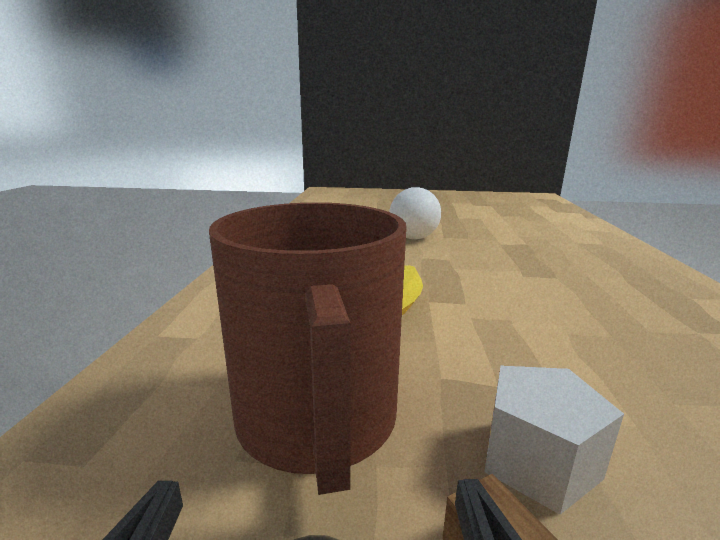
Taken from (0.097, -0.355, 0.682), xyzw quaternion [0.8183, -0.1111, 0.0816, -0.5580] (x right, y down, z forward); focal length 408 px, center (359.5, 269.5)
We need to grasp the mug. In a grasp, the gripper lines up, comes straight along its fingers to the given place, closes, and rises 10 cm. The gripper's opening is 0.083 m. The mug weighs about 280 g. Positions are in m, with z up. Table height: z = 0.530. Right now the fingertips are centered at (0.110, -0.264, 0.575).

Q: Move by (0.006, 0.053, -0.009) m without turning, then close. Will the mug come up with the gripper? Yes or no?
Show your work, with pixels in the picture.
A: Open fingertips: (215, 400) and (407, 400)
Their height above the table: 0.036 m
Way in: clear.
The fingers overlap it by 0.034 m from their tips.
Width at the pads: 0.023 m
Once gripped, the pads press on it head-on.
Weight: about 280 g
Center of mass: (315, 343)
The pads can hold that.
Answer: Yes

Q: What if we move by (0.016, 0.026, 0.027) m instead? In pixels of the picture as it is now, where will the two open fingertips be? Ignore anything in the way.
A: (229, 361) and (469, 361)
